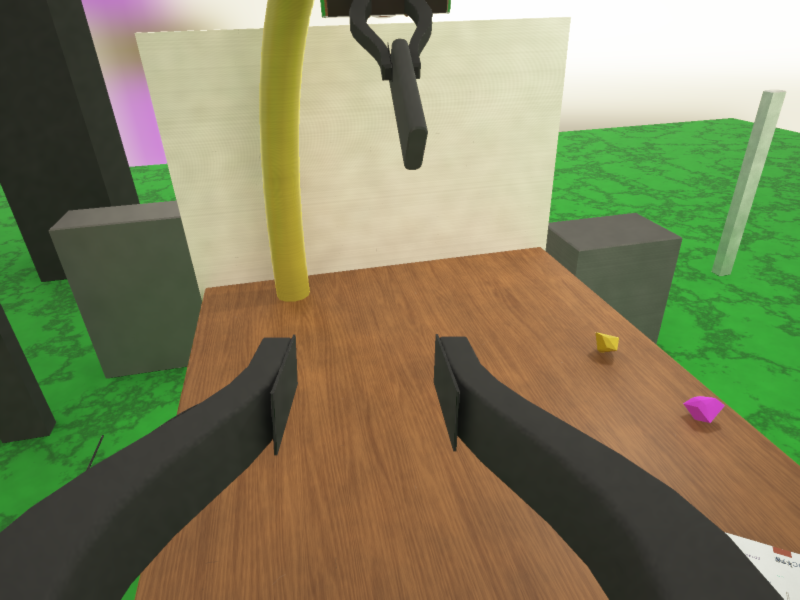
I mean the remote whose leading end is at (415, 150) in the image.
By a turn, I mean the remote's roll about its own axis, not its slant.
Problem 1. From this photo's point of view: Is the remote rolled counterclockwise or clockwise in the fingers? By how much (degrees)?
5.3 degrees clockwise
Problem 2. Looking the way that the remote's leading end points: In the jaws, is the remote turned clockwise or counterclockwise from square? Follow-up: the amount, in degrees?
5.3 degrees counterclockwise
